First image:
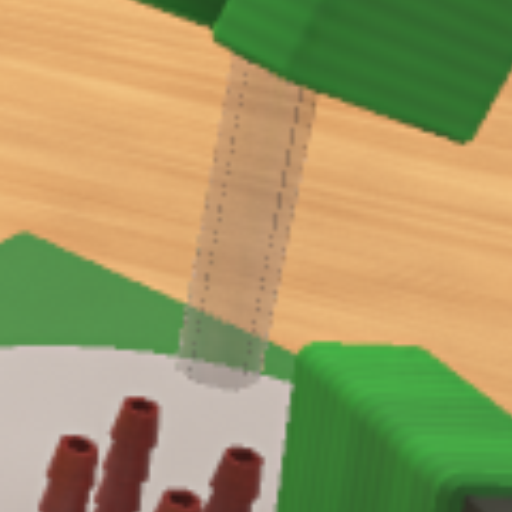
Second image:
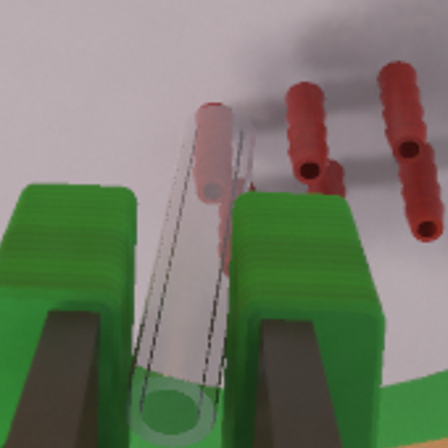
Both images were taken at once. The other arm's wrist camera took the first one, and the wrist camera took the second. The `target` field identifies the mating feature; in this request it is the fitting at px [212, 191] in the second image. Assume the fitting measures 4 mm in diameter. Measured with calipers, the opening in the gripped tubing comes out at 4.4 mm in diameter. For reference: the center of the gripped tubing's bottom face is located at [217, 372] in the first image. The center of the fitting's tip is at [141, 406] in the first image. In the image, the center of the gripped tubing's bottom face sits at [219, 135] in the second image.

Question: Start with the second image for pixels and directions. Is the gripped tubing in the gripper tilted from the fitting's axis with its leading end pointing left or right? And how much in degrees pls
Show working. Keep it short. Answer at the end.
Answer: Leading end at [219, 135]
30 mm back along its center line: [181, 343]
If it were straight, that would be at [216, 346]
The difference has a component of 35.3 px left
At about 13.08 px/mm, that's 35.3 / 13.08 = 2.7 mm
Its rear end leans asin(2.7 / 30) = 5° that way, so its leading end points right
So: 5° right

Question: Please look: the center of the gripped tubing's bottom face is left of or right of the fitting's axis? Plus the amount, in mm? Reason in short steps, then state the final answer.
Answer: Leading end at [219, 135], fitting at [212, 191]
Gap along the axis ≈ 1.8 mm
Pushed straight on, it lands at [219, 124]
Its miss has a component of 5.8 px right
Scale that way ≈ 10.67 px/mm
Offset = 5.8 / 10.67 = 0.5 mm
So: 0.5 mm right

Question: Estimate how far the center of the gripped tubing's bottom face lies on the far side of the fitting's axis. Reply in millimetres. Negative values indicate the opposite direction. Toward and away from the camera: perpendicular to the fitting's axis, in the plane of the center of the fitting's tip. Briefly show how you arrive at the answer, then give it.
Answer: The second image: leading end at [219, 135], fitting at [212, 191]
The first image: leading end at [217, 372], fitting at [141, 406]
Let g be the gap along the axis, d the offset away from the second image's camera, and s the offset to the right in the second image
s ≈ 0.5 mm
In the second image it looks -5.1 mm out along the axis: 0.57 g + 0.82 d = -5.1
In the first image it looks 4.2 mm out along the axis: 0.87 g - 0.37 d - 0.31 s = 4.2
Solving: g = 1.8 mm, d = -7.5 mm
So: -7.5
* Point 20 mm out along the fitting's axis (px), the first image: [198, 185]
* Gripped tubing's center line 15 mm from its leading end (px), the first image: [249, 204]
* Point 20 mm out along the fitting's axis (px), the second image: [210, 324]
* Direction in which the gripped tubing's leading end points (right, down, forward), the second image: [0.11, -0.57, 0.82]
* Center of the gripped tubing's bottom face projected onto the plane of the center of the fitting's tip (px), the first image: [211, 391]
